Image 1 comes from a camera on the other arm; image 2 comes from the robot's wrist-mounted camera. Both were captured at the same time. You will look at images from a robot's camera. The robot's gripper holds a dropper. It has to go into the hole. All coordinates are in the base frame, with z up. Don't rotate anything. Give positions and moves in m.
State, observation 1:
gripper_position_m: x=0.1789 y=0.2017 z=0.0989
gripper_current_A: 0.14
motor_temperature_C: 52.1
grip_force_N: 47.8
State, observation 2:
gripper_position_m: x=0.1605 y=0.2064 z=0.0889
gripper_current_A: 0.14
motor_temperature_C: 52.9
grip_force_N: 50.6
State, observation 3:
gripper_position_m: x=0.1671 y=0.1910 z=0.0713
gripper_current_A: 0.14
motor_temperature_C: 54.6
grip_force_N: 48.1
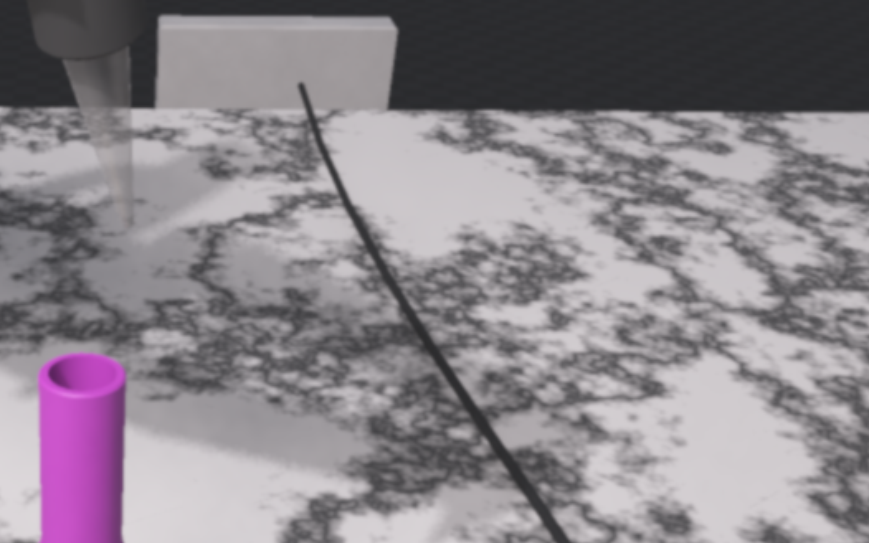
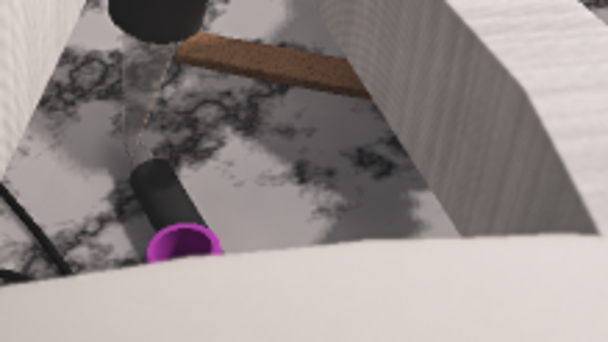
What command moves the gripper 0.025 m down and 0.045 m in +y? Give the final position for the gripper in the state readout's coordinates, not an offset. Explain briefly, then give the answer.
Now at x=0.1671 y=0.1910 z=0.0713
Move by x=0.0000 y=0.0450 z=-0.0250
x: 0.1671 + 0.0000 = 0.1671
y: 0.1910 + 0.0450 = 0.2360
z: 0.0713 - 0.0250 = 0.0463
Answer: x=0.1671 y=0.2360 z=0.0463

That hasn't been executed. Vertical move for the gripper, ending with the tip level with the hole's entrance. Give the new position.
x=0.1671 y=0.1910 z=0.0452
